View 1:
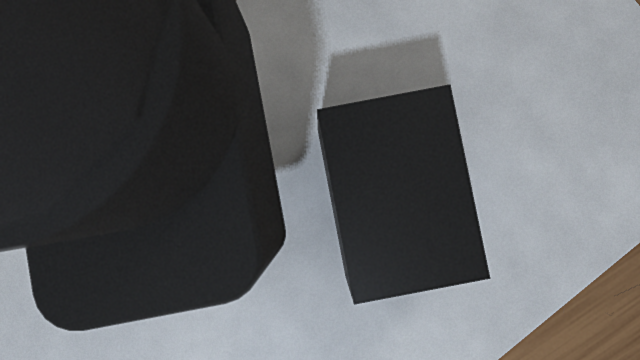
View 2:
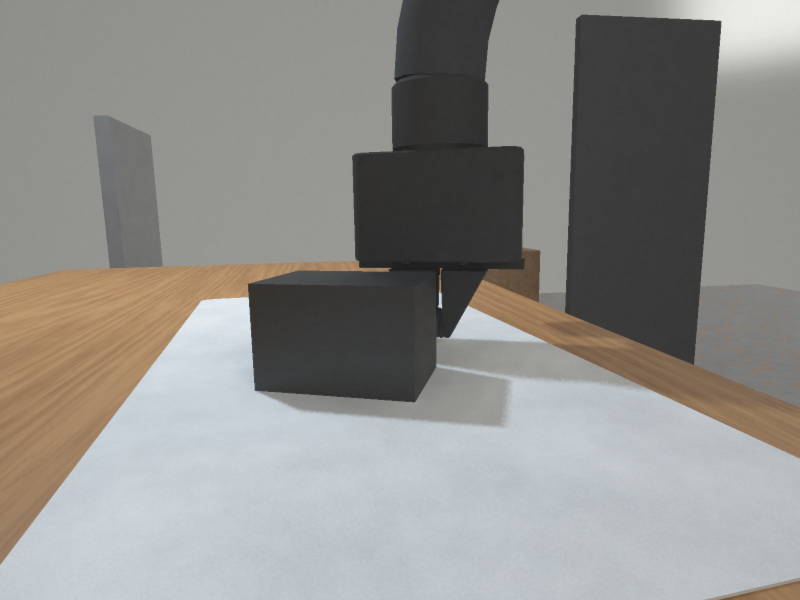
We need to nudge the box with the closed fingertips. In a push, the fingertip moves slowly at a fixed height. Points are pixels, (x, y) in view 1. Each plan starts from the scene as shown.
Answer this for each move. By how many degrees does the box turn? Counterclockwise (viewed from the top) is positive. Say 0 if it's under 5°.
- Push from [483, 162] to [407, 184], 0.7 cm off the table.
0
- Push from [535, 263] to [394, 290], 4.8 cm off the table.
-40
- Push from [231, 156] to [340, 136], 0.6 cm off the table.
-17
